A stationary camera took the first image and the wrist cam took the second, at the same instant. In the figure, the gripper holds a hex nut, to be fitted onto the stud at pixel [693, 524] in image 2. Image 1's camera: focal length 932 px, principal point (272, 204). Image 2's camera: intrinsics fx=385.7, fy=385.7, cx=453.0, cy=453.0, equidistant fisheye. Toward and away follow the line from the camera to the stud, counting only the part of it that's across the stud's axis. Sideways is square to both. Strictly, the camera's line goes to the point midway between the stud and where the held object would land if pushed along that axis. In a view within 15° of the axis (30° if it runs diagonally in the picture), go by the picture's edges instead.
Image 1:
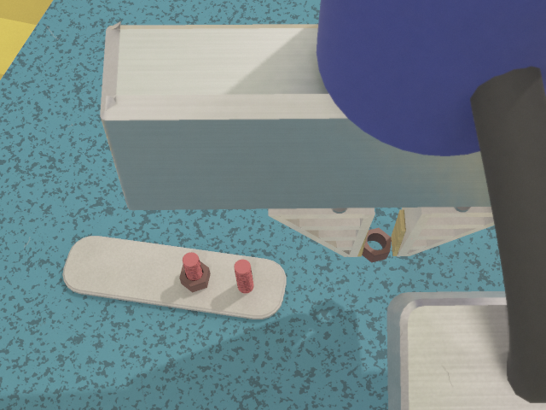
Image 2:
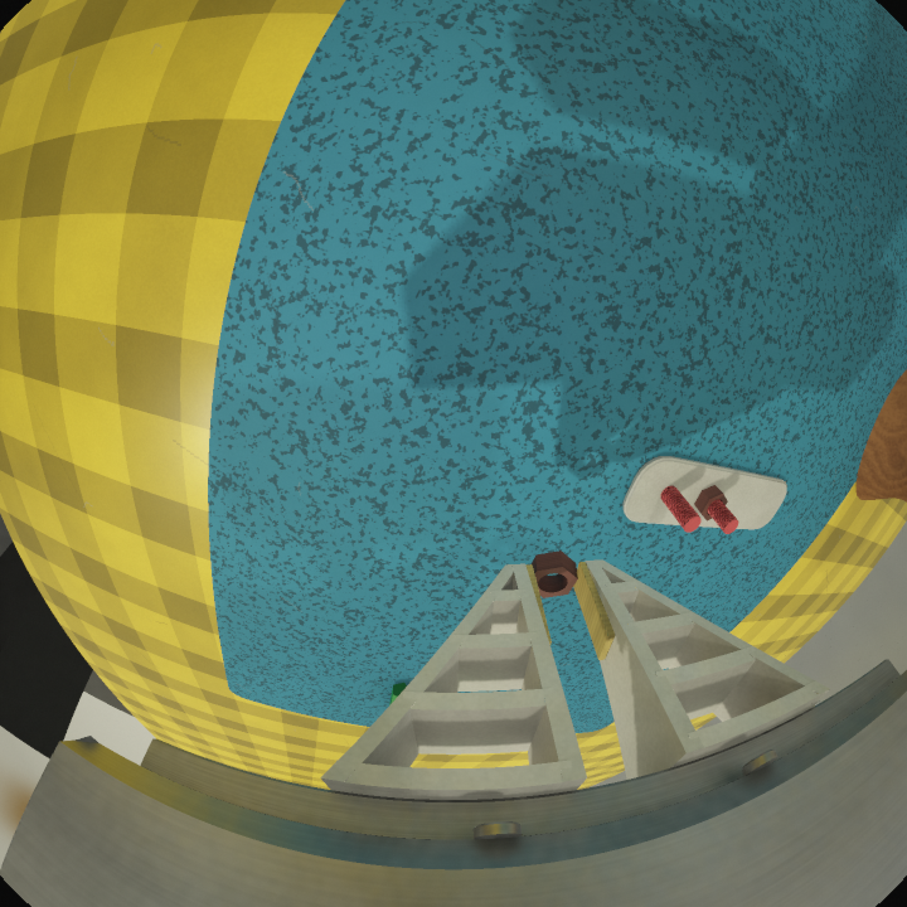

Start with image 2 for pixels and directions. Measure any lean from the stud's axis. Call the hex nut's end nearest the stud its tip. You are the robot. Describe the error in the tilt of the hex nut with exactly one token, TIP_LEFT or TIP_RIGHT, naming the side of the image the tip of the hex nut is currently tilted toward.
TIP_RIGHT
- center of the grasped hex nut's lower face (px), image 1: (373, 249)
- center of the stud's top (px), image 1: (242, 266)
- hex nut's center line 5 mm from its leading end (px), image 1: (376, 241)
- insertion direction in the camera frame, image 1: [0.05, 0.53, 0.85]
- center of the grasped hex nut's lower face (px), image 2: (551, 566)
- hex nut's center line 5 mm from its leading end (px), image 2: (552, 582)
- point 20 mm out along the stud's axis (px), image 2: (730, 575)
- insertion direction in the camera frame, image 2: [-0.07, -0.51, 0.86]
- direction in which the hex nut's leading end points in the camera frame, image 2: [0.13, -0.51, 0.85]
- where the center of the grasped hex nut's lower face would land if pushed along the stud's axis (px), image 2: (543, 543)
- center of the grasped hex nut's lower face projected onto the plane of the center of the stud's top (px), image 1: (372, 259)
